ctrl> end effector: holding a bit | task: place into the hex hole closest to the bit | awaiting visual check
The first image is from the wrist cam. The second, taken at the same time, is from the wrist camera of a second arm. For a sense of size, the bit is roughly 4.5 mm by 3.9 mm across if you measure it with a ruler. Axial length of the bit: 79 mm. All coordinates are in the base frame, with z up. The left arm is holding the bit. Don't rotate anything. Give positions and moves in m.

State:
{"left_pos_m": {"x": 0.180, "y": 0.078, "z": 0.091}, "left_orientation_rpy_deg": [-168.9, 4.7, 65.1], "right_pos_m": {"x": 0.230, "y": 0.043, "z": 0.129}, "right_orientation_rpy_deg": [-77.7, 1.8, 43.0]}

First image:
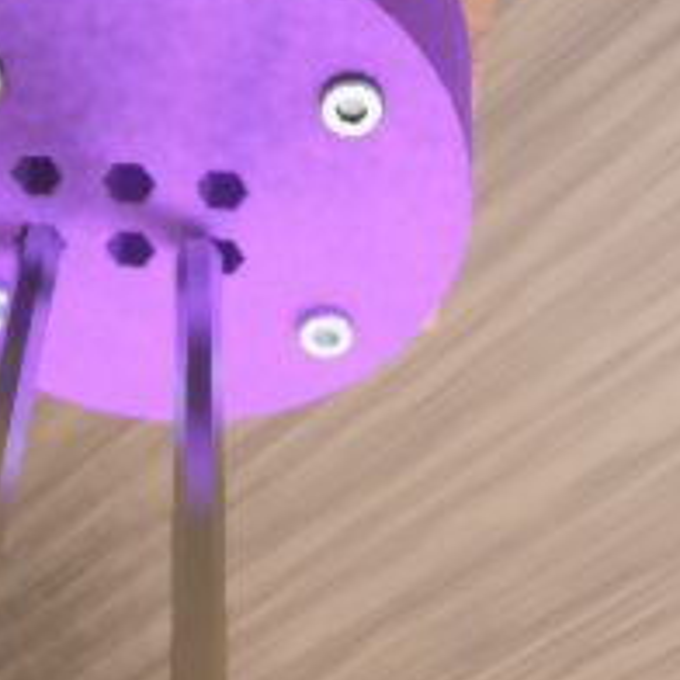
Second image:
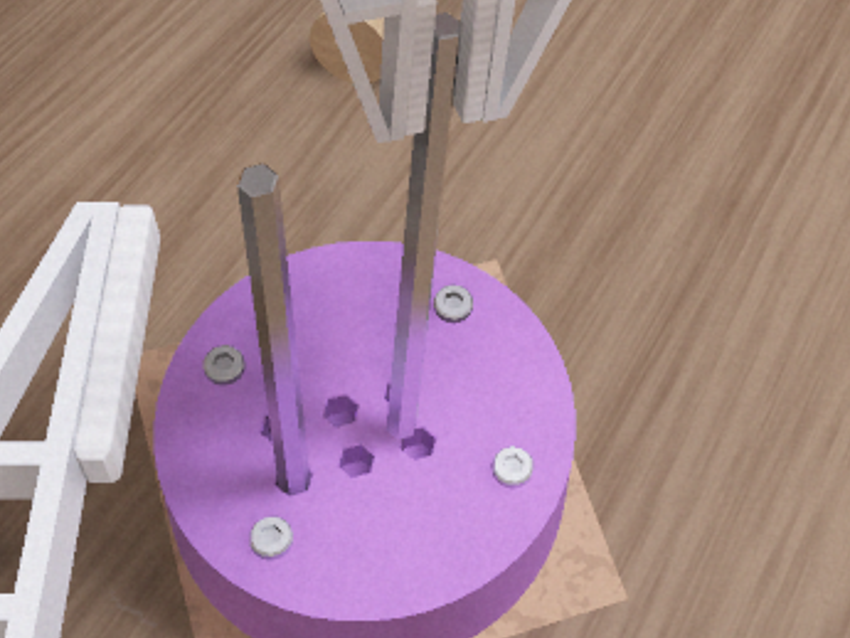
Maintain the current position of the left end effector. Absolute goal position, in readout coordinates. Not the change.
{"x": 0.180, "y": 0.078, "z": 0.091}
